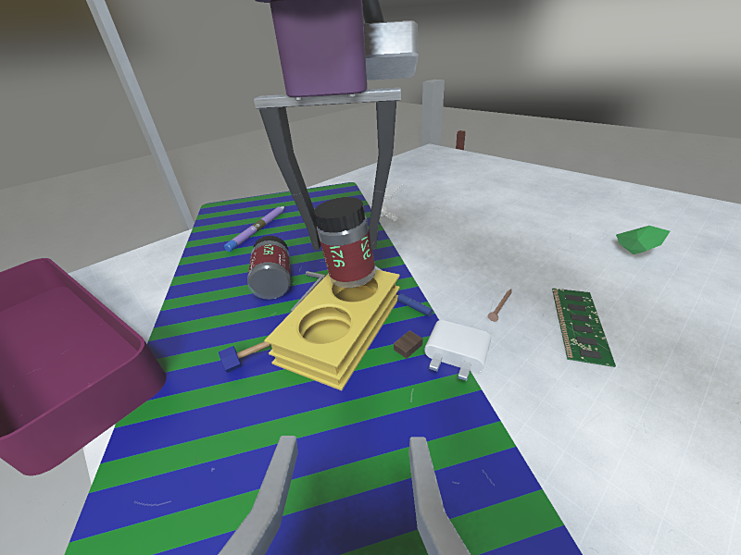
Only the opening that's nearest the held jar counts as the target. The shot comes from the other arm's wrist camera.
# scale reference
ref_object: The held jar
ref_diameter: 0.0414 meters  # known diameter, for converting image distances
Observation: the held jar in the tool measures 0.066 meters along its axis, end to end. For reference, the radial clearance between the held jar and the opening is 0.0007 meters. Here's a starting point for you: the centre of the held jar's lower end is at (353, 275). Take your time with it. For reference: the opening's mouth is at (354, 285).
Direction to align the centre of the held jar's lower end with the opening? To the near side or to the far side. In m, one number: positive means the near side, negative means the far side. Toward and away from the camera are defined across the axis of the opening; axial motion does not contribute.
-0.001
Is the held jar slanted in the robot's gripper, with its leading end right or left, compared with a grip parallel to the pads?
right
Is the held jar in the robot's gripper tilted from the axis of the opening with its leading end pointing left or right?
right
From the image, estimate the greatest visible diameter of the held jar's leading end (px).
42
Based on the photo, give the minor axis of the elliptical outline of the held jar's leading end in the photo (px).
23
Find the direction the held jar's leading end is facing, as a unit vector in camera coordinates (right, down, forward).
[0.15, 0.81, 0.57]
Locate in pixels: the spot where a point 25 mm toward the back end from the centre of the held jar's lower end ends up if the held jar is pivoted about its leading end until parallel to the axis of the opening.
(350, 251)
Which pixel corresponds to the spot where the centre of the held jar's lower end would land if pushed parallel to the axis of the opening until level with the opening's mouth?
(354, 286)
